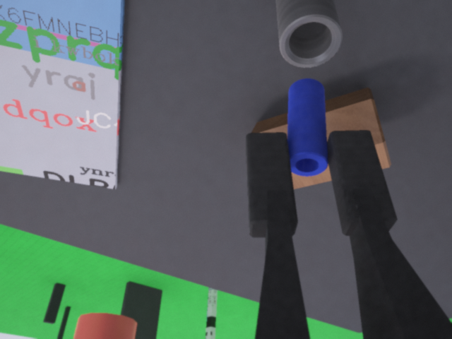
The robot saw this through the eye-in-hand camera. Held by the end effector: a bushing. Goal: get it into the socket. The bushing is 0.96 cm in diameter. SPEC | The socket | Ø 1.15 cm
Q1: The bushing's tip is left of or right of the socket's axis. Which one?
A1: Left

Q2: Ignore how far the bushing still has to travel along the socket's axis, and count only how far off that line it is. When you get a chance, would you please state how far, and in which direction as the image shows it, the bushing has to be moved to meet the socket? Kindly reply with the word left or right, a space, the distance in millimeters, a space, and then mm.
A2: right 3.0 mm

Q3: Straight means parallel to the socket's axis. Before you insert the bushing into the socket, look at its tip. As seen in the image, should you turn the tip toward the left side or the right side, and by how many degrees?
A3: The left side, 4.7 degrees

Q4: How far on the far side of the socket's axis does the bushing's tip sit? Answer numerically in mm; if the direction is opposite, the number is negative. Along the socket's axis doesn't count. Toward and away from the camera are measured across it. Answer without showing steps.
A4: 8.5

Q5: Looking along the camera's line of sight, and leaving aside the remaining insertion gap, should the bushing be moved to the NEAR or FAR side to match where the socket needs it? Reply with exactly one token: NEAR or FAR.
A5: NEAR

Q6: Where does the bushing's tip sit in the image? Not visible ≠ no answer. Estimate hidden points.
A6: [306, 92]

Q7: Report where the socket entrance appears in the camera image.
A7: [310, 43]

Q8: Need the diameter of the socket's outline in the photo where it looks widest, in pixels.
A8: 45 px

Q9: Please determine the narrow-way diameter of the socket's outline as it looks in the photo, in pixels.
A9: 35 px

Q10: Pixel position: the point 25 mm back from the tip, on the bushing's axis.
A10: [307, 165]

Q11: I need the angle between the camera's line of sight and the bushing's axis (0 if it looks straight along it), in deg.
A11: 42.8 deg

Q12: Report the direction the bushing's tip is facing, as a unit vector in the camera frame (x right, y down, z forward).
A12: [0.12, -0.81, 0.57]

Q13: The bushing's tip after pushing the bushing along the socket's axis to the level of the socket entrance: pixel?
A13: [303, 70]

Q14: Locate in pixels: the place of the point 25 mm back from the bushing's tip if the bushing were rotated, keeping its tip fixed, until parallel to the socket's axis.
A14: [316, 165]

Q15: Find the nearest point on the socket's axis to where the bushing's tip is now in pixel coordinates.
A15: [314, 65]

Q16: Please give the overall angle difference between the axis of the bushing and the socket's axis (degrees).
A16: 4.8 deg
